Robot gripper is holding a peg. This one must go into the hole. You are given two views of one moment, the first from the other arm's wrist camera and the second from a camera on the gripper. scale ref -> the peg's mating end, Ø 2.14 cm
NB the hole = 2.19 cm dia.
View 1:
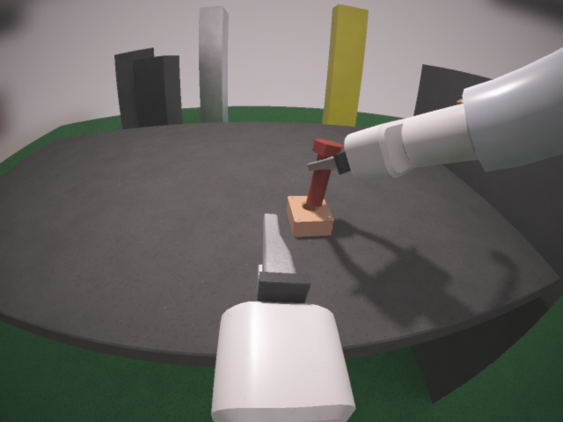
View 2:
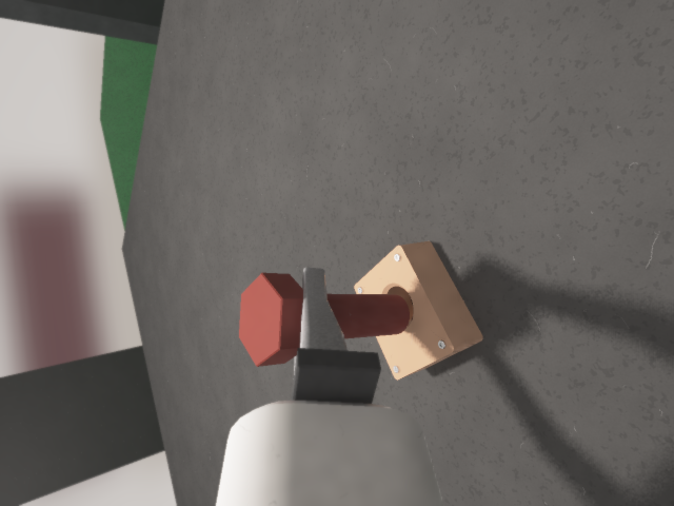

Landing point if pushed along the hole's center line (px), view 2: [403, 311]
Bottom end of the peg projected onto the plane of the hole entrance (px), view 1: [313, 207]
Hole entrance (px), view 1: [310, 205]
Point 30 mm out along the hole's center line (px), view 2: [354, 316]

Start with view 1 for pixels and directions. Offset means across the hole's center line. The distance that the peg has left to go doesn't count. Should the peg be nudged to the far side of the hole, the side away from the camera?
Yes

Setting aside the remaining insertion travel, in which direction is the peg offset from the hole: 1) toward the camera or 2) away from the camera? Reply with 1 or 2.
1

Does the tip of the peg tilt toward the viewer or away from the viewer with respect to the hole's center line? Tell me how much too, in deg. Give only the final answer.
Toward, 9 degrees
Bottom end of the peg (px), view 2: [394, 314]
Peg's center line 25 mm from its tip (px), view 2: [360, 315]
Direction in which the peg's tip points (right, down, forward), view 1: [-0.19, 0.89, 0.42]

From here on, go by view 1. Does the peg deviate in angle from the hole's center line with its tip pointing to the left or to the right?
Left
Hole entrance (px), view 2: [396, 306]
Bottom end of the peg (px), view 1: [314, 203]
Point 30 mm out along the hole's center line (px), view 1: [313, 186]
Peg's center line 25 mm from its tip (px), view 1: [318, 186]

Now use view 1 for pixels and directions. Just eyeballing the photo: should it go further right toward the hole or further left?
It should go further left.
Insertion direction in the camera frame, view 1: [-0.05, 0.83, 0.55]

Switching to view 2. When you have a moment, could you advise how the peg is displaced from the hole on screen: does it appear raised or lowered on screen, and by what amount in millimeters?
Lowered, 4 mm
